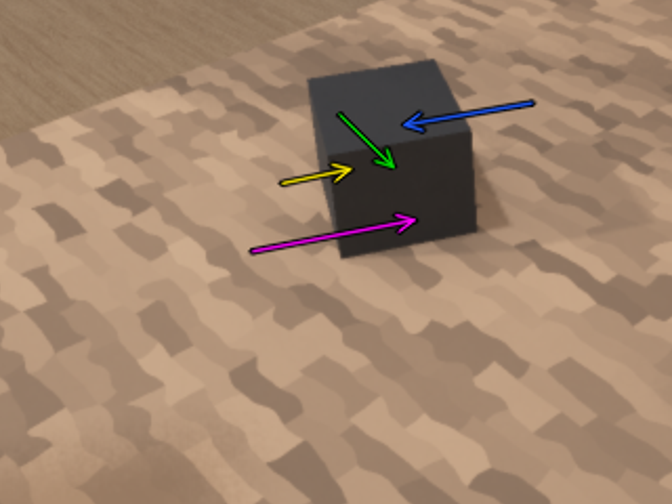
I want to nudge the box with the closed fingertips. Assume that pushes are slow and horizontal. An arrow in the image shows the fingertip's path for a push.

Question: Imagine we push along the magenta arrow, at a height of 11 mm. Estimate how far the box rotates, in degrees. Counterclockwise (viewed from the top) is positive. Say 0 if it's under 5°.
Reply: 35
